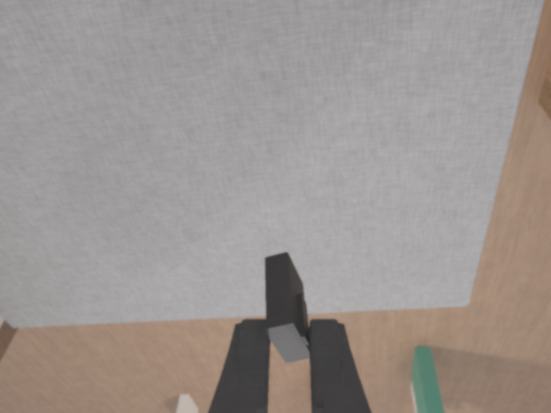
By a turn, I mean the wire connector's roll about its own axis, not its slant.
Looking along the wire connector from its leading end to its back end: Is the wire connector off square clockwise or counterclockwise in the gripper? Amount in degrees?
Clockwise, 17°

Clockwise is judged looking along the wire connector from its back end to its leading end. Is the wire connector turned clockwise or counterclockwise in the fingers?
Counterclockwise

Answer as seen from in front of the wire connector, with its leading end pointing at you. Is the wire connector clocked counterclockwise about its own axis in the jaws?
No

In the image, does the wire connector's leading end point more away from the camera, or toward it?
Away

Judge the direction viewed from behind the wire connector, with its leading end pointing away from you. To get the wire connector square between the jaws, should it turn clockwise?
Yes
